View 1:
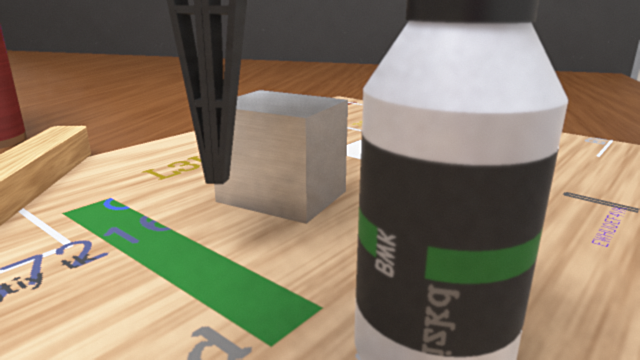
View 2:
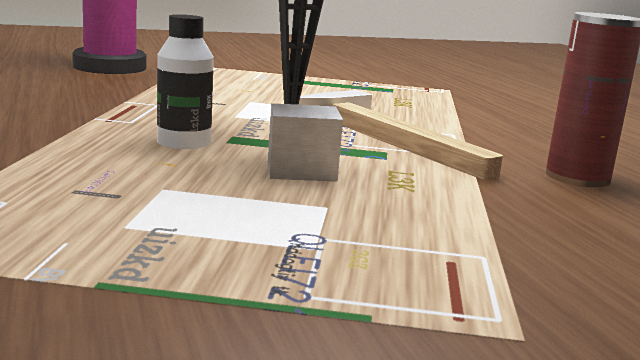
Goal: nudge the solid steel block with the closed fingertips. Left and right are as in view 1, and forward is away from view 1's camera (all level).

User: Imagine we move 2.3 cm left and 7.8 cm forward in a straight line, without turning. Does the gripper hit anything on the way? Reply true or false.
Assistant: true
